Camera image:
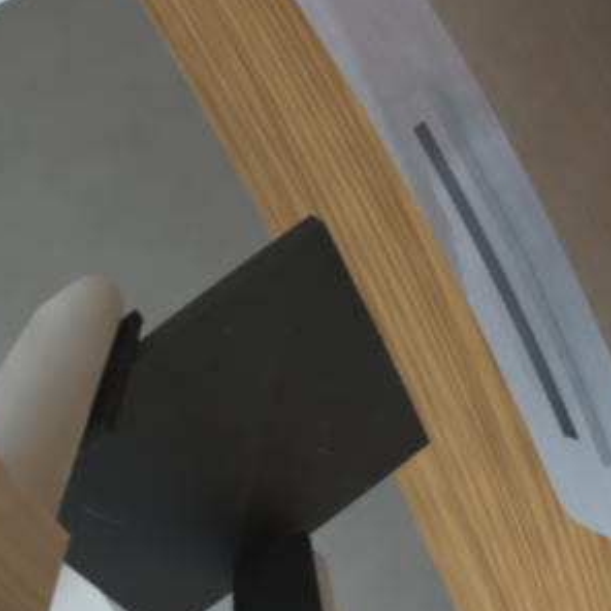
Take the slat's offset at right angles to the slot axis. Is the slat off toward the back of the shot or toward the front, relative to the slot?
Toward the back
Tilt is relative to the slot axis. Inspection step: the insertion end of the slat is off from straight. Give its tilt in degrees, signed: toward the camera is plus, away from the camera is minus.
3°
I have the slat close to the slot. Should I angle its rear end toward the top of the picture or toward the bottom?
Top
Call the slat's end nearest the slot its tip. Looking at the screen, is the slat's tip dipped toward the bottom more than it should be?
No
